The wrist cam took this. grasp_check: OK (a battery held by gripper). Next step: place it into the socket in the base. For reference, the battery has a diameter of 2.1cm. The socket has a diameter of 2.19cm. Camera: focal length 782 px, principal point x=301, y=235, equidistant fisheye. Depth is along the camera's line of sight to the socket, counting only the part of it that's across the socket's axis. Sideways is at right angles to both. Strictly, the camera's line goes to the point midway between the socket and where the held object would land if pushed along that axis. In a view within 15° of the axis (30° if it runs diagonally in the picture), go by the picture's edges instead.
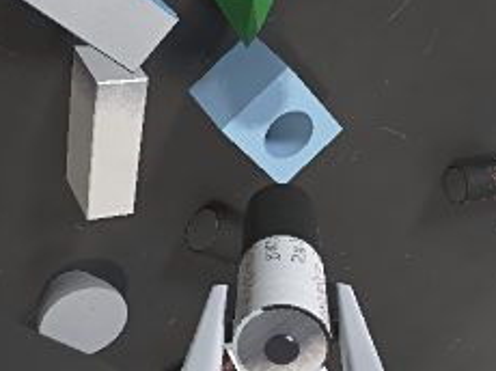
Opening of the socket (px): x=289, y=134
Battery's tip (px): x=280, y=216
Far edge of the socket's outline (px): x=301, y=150
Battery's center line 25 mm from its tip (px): x=281, y=254
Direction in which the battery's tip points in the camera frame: [-0.03, -0.42, 0.91]
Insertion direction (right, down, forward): [-0.49, -0.59, 0.64]
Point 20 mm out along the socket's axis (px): x=314, y=162
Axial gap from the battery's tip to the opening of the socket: 68.8 mm
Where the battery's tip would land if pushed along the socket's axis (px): x=189, y=103
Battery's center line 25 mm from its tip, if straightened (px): x=324, y=269
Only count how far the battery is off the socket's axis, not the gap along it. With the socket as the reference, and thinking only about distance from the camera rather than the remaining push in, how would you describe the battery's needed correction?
Further from the camera
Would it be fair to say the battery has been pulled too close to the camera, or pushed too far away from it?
pulled
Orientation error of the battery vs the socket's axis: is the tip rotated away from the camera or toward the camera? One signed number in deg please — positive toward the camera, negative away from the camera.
-30
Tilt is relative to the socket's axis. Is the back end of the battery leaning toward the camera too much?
Yes
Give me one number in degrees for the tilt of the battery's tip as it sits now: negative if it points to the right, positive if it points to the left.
-13°
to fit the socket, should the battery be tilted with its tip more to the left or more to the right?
left
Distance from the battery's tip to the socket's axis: 48.5 mm
